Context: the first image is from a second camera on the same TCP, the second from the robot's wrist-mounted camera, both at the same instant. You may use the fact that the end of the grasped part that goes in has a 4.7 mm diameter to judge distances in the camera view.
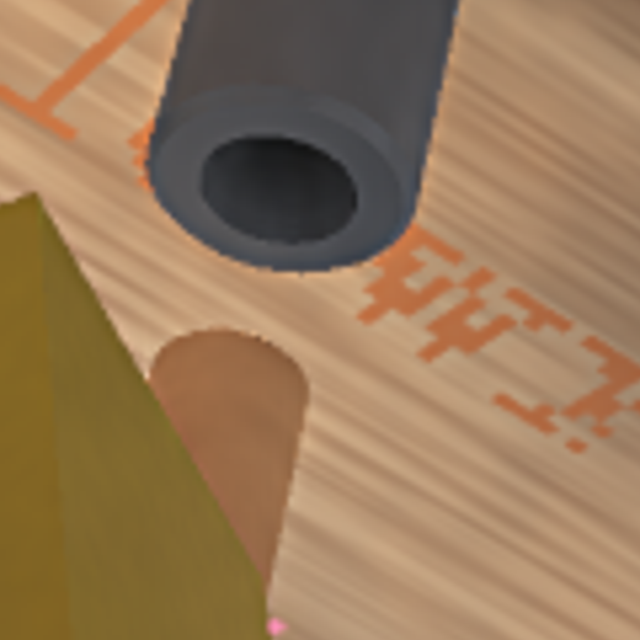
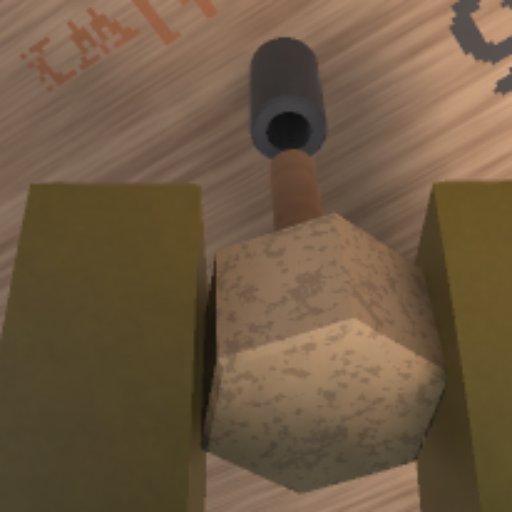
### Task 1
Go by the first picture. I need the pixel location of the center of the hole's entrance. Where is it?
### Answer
(277, 190)

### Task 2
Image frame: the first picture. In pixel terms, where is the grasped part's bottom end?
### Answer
(232, 372)

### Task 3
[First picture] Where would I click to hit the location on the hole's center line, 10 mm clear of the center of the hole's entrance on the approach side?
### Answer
(214, 445)

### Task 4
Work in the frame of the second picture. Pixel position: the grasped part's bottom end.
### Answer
(291, 166)

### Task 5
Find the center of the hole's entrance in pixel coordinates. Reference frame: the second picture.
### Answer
(288, 131)

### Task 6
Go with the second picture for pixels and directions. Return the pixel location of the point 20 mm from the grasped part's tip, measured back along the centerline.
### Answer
(308, 296)

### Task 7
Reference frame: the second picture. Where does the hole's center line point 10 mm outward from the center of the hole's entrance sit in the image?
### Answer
(292, 181)

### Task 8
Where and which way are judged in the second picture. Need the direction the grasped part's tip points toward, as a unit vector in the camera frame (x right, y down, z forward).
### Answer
[-0.03, -0.48, 0.88]

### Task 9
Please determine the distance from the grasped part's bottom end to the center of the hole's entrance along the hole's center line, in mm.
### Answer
7.3

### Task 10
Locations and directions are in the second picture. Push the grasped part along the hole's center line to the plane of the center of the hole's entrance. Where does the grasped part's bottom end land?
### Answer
(288, 131)

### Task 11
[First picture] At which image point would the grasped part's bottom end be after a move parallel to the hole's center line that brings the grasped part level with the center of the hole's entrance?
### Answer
(277, 190)

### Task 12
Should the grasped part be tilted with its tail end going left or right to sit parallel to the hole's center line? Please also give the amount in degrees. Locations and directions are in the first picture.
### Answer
0.5° left

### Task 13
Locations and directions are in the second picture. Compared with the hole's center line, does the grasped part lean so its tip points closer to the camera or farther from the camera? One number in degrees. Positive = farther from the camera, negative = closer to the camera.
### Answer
-1.8

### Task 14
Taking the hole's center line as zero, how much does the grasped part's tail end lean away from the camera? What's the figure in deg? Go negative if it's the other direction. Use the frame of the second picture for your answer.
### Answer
1.8
